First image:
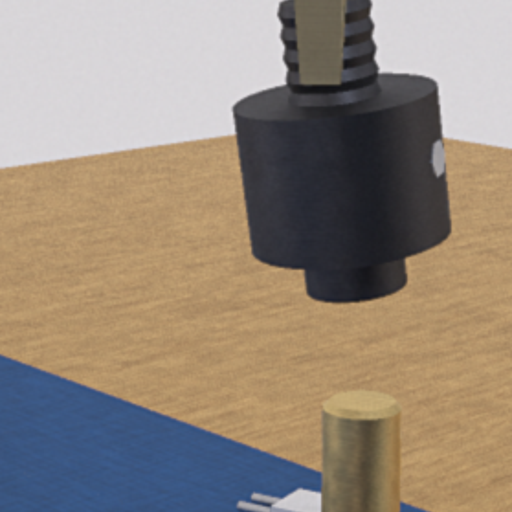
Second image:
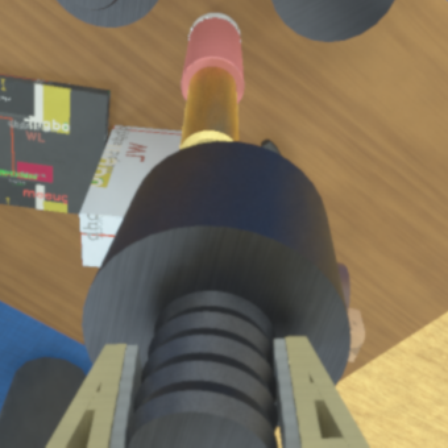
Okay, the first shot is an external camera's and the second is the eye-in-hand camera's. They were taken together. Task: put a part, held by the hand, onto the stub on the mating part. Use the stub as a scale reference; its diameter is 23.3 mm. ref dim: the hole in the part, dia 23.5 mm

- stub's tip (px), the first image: (362, 400)
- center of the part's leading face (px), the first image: (356, 287)
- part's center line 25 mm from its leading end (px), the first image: (347, 204)
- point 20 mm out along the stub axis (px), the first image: (363, 334)
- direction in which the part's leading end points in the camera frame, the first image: [0.12, 0.94, 0.32]
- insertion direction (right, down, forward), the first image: [-0.01, 0.96, 0.28]
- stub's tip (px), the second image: (209, 160)
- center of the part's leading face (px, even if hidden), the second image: (230, 206)
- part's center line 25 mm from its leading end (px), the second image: (224, 253)
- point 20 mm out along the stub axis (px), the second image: (207, 192)
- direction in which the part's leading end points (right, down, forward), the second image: [0.07, -0.38, 0.92]
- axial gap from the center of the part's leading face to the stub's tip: 32.0 mm
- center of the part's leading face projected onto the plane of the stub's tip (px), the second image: (229, 153)
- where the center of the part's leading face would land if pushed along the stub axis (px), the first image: (355, 391)
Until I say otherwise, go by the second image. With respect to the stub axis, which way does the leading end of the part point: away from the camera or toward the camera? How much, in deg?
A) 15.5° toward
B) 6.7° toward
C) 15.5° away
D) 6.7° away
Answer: D
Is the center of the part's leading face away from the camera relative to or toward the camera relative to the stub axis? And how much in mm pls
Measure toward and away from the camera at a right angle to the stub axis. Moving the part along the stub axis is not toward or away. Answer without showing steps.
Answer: 3.3 mm toward
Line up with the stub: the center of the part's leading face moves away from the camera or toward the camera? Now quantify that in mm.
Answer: 3.3 mm away
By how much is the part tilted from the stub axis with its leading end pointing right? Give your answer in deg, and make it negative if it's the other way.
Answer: 4.4
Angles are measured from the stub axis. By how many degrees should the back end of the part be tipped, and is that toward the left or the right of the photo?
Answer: 4.4°, toward the right.
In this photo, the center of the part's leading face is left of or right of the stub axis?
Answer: right
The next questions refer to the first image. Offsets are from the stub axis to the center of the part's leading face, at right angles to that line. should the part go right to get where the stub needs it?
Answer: yes
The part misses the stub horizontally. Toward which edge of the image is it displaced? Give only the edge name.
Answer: left
